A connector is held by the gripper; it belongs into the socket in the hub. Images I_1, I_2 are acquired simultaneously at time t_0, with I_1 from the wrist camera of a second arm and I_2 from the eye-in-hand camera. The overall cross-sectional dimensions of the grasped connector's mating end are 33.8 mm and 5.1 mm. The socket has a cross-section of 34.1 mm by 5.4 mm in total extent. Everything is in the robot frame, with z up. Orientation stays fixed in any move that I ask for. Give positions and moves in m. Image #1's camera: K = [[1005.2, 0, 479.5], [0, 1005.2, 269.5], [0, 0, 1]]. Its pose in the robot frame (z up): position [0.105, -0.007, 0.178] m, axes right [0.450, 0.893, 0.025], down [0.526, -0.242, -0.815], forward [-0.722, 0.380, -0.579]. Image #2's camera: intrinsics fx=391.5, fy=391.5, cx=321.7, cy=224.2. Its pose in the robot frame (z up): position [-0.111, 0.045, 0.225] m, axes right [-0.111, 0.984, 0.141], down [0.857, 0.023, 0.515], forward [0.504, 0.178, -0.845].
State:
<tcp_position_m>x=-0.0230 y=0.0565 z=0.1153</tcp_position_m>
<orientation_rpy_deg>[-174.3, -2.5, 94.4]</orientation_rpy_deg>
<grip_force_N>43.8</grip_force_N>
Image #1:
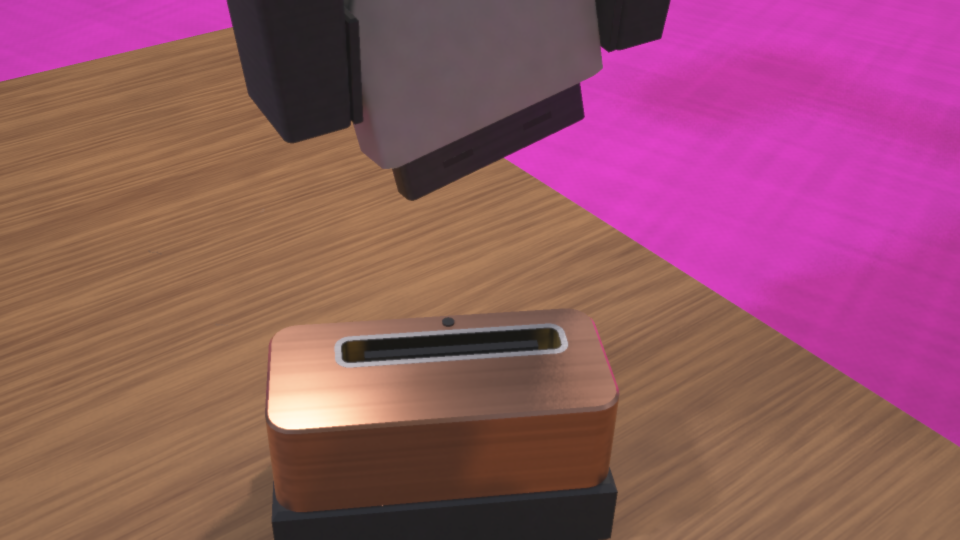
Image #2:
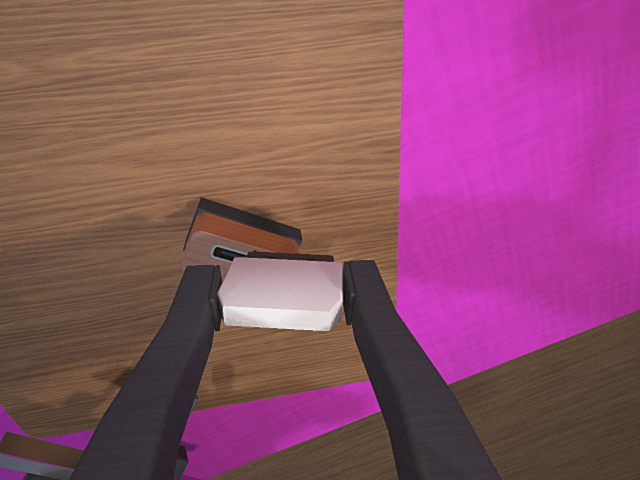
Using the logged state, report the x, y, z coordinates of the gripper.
x=-0.0230 y=0.0565 z=0.1153
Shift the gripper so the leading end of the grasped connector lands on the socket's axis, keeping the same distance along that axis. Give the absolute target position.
x=-0.0058 y=0.0411 z=0.1153
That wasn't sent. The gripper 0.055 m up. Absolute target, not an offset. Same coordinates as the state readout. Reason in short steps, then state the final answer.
Now at x=-0.0230 y=0.0565 z=0.1153
Move by x=0.0000 y=0.0000 z=0.0550
x: -0.0230 + 0.0000 = -0.0230
y: 0.0565 + 0.0000 = 0.0565
z: 0.1153 + 0.0550 = 0.1703
So: x=-0.0230 y=0.0565 z=0.1703
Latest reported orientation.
[-174.3, -2.5, 94.4]
